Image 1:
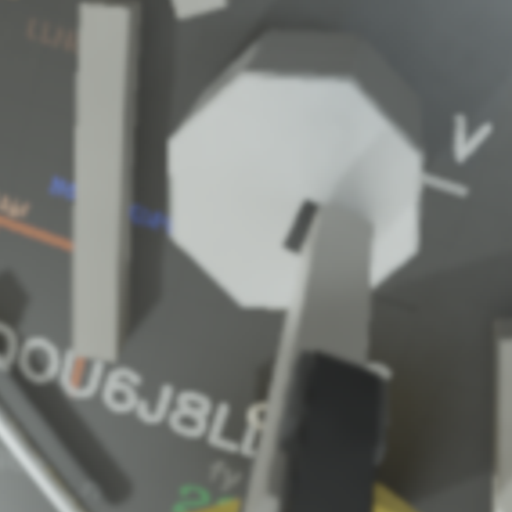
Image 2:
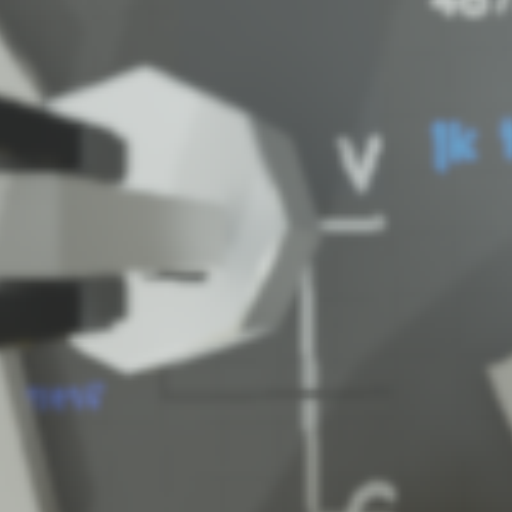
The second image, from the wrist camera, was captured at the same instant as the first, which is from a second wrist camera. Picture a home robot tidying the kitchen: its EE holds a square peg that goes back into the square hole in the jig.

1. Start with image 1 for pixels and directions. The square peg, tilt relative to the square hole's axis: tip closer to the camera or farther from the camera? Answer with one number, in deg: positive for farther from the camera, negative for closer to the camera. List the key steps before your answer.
If it were straight, the square peg would be seen about 23° from end-on
It's seen about 24° from end-on
Its tail end leans 24 - 23 = 1° farther from the camera, so its tip points closer to the camera
=> -1
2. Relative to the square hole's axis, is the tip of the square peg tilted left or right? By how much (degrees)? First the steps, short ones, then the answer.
Tip at [338, 237]
30 mm back along its center line: [328, 307]
If it were straight, that would be at [327, 304]
The difference has a component of 1.0 px right
At about 5.72 px/mm, that's 1.0 / 5.72 = 0.2 mm
Its tail end leans asin(0.2 / 30) = 0° that way
=> 0°
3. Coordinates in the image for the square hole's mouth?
[319, 234]
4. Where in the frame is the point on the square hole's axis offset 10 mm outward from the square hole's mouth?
[315, 254]
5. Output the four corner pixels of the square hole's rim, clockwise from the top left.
[304, 197], [360, 221], [334, 271], [280, 247]
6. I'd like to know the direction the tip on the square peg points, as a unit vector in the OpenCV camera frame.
[0.07, -0.35, 0.93]
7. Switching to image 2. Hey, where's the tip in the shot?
[191, 236]
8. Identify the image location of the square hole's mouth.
[176, 247]
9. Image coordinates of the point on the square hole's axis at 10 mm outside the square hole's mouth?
[162, 246]
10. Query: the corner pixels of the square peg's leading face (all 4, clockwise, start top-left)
[159, 203], [224, 202], [224, 269], [159, 269]
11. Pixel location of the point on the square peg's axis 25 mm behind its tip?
[156, 234]
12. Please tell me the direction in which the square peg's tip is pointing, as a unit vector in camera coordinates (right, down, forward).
[0.18, 0.00, 0.98]
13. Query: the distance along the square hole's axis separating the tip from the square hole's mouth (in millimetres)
2.6
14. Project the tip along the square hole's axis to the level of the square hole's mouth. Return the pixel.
[195, 236]
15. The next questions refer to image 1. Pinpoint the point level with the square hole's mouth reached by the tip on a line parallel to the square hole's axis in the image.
[339, 232]
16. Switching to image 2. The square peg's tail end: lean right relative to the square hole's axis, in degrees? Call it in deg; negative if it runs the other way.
1
